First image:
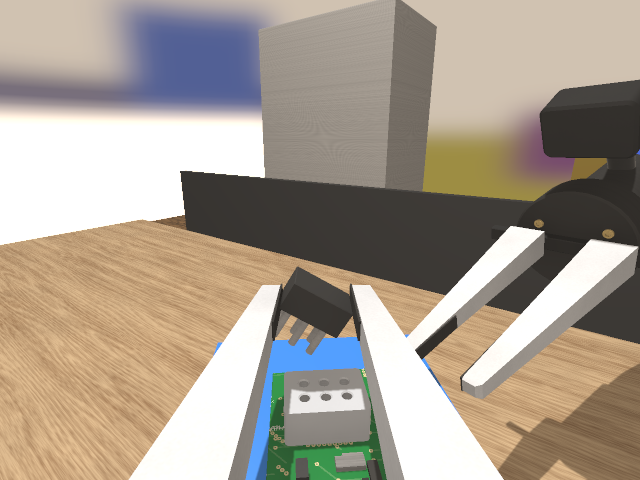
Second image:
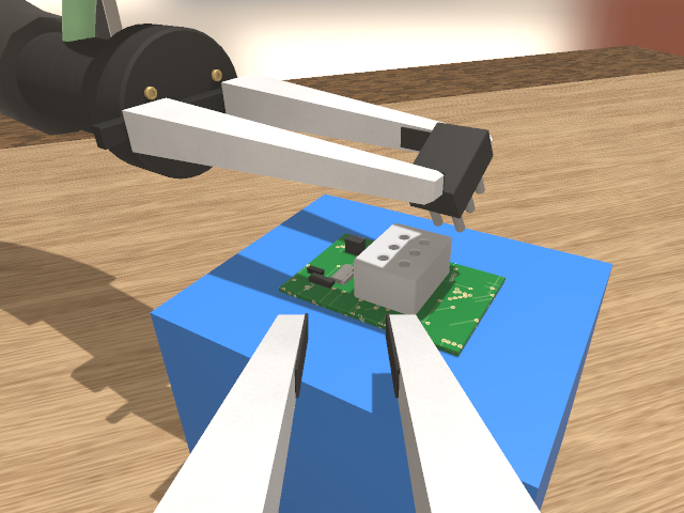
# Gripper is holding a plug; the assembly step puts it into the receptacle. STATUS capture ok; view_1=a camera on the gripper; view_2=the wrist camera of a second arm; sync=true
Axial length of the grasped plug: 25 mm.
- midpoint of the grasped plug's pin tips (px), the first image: (292, 337)
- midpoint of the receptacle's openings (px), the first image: (324, 388)
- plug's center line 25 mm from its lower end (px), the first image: (323, 289)
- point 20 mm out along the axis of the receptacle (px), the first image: (325, 343)
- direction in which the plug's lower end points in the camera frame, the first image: [-0.51, 0.82, 0.27]
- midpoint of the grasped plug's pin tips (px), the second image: (459, 206)
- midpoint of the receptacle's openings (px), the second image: (404, 249)
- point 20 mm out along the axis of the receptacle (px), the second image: (406, 196)
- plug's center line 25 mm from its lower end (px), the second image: (444, 156)
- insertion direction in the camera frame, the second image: [0.03, 0.85, 0.52]
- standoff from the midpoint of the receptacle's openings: 14.4 mm
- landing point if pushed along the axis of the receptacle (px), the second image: (455, 243)
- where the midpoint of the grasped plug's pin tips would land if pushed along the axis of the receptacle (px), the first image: (292, 367)
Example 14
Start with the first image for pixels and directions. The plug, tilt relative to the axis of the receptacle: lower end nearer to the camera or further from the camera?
further
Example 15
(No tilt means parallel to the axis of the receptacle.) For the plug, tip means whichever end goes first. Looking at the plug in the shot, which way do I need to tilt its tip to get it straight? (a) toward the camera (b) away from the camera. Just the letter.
a
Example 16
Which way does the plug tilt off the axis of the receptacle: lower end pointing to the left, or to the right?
left
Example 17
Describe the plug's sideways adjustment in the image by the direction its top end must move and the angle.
Left, 30°
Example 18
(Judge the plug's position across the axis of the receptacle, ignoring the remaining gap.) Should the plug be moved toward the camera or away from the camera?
toward the camera
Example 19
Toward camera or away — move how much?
13.3 mm toward the camera.
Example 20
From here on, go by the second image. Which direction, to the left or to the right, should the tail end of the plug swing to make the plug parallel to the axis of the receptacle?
right
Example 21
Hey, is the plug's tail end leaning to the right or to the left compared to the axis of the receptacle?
left
